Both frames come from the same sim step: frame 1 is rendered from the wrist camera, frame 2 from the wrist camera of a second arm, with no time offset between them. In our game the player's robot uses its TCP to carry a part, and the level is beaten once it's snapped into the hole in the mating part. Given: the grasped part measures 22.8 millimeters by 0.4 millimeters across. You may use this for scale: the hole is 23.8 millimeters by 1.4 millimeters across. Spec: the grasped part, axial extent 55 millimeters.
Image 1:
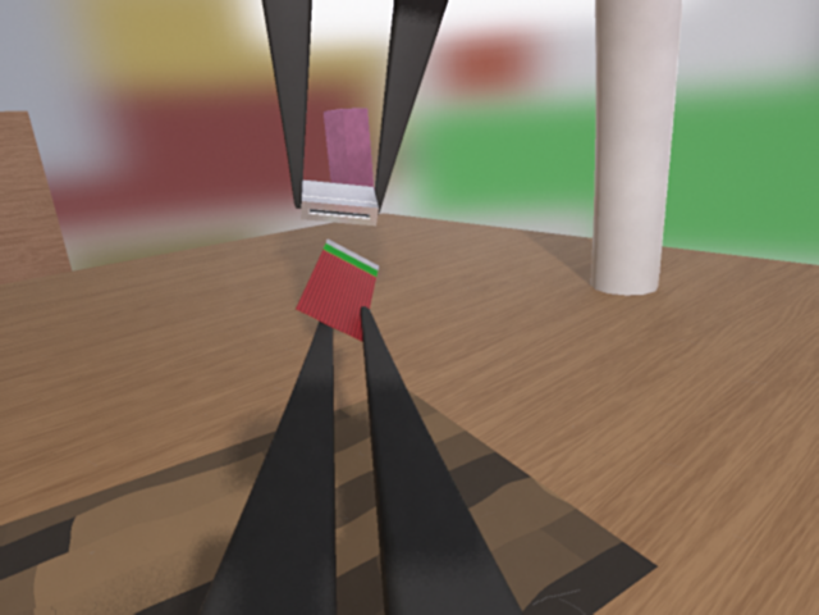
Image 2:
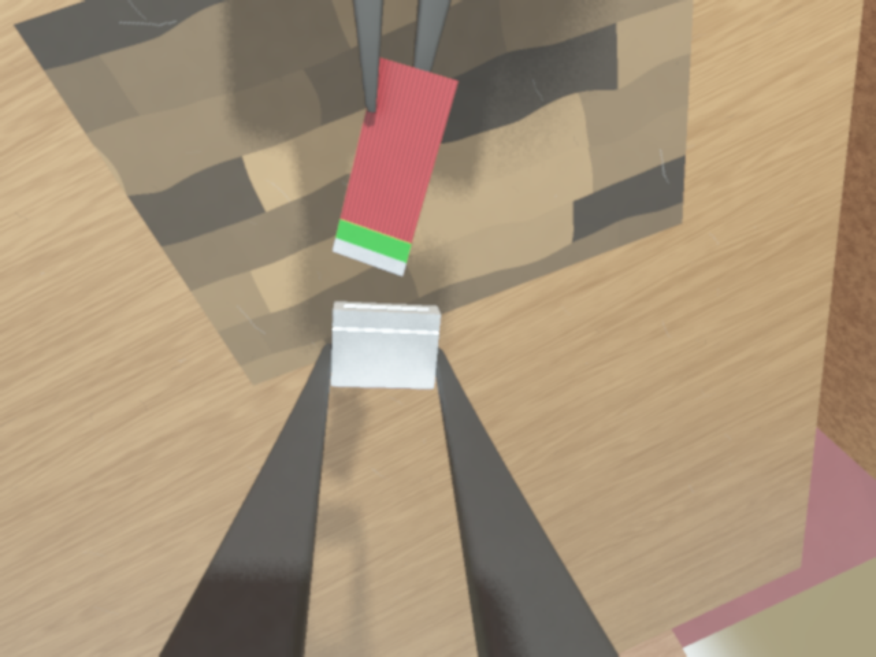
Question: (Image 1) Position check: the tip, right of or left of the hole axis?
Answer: Right
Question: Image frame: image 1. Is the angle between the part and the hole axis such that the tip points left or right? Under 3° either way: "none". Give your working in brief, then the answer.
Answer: Tip at x=353, y=253
50 mm back along its center line: x=332, y=317
If it were straight, that would be at x=363, y=326
The difference has a component of 29.4 px left
At about 3.2 px/mm, that's 29.4 / 3.2 = 9.2 mm
Its rear end leans asin(9.2 / 50) = 11° that way, so its tip points right
So: Right
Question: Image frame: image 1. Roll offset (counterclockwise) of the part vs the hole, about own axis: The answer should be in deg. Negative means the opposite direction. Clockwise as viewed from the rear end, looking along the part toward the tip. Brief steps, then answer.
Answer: Across its tip, its midline runs from x=328, y=240 to x=377, y=265
Matched to the hole, that would run from x=326, y=248 to x=380, y=257
So it's rolled about 21° clockwise
So: -21
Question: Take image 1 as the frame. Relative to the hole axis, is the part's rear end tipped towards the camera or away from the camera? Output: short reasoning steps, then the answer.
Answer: Tip at x=353, y=253
50 mm back along its center line: x=332, y=317
If it were straight, that would be at x=363, y=326
The difference has a component of 10.9 px towards the camera
At about 2.61 px/mm, that's 10.9 / 2.61 = 4.2 mm
Its rear end leans asin(4.2 / 50) = 5° that way, so its tip points away from the camera
So: Towards
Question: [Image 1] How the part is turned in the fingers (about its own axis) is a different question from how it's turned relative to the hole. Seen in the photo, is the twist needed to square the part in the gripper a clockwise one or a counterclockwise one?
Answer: It's a counterclockwise twist.
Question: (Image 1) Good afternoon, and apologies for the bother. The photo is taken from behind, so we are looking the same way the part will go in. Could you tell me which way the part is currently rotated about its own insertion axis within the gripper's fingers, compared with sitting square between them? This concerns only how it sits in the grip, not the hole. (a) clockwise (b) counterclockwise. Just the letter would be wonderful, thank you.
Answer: a
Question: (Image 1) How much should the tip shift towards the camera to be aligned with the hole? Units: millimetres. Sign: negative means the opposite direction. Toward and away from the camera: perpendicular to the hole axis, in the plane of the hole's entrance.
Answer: +12.8
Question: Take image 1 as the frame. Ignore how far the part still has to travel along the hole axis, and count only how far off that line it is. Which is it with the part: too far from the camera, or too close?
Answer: Too far from the camera, 12.8 mm.
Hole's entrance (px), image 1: x=339, y=213
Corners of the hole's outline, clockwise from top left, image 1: x=309, y=209, x=369, y=214, x=369, y=218, x=309, y=212
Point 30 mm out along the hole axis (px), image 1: x=343, y=248
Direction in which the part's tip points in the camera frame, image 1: [0.05, -0.49, 0.87]
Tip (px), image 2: x=367, y=263
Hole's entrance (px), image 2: x=387, y=308
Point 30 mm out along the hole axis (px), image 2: x=393, y=202
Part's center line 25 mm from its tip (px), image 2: x=388, y=180
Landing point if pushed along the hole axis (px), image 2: x=366, y=295
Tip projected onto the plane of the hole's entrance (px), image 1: x=351, y=241
